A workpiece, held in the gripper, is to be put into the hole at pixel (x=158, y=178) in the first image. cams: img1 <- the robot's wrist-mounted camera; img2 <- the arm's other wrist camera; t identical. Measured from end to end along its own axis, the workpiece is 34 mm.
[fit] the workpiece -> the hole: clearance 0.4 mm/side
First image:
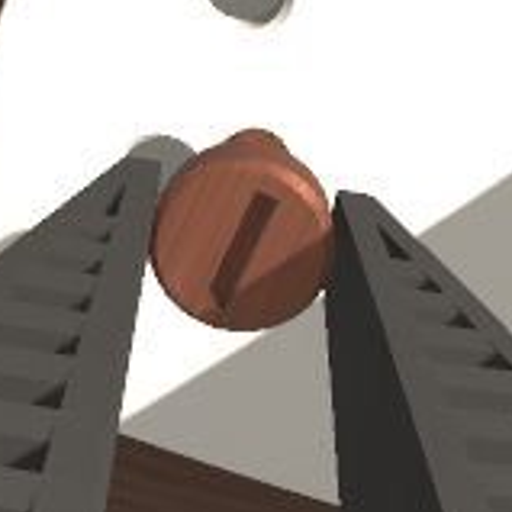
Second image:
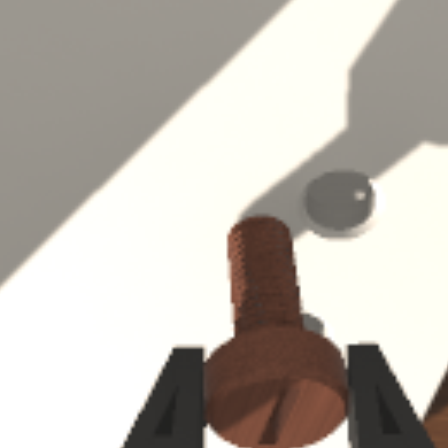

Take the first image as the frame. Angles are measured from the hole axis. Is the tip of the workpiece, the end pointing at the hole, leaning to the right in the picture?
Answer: Yes
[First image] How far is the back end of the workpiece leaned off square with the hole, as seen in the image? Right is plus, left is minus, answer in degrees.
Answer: -4°
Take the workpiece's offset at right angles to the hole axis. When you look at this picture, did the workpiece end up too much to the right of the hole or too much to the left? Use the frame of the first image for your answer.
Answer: right
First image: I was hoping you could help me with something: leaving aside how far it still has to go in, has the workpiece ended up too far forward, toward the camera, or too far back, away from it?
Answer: forward
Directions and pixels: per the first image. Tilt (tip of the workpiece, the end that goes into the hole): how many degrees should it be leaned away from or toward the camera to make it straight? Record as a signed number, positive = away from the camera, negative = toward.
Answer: -8°
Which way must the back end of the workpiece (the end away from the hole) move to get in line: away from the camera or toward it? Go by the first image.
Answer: Away from the camera
